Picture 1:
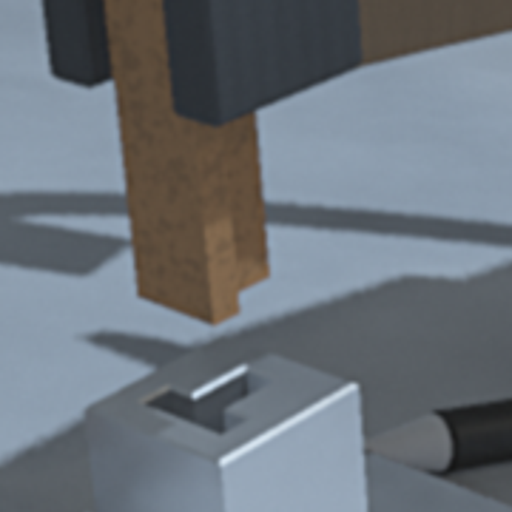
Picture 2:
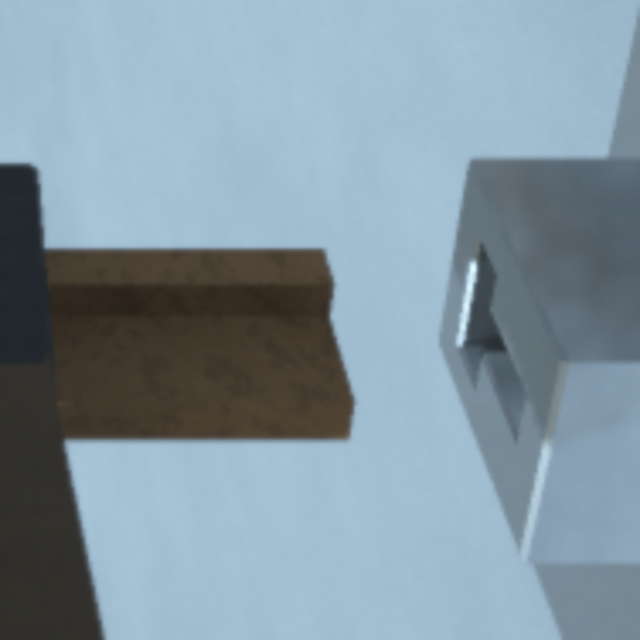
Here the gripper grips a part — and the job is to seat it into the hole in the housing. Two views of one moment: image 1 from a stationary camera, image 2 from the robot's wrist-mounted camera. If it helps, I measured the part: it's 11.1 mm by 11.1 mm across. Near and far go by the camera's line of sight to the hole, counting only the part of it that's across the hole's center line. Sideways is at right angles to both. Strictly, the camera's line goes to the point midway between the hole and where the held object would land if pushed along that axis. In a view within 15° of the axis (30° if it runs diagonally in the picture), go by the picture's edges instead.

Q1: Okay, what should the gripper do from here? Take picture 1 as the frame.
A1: Shift the part 1.0 mm further from the camera. Then slide it straight in.
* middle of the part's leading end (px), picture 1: [216, 291]
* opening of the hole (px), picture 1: [221, 394]
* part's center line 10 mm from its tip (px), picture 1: [207, 199]
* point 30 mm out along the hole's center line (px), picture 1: [195, 121]
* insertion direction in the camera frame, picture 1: [0.05, 0.92, 0.38]
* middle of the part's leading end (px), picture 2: [333, 357]
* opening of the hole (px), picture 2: [492, 350]
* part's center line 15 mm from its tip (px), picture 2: [140, 357]
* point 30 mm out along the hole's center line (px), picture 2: [104, 350]
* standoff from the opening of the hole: 12.1 mm
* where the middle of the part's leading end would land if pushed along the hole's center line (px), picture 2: [489, 357]
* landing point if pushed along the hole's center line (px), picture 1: [226, 398]
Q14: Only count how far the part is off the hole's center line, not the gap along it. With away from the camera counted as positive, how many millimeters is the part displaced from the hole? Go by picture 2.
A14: 1.0 mm
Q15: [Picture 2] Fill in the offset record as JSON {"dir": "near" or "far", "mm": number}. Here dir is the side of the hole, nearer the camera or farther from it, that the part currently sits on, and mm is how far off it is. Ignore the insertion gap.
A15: {"dir": "far", "mm": 1.0}
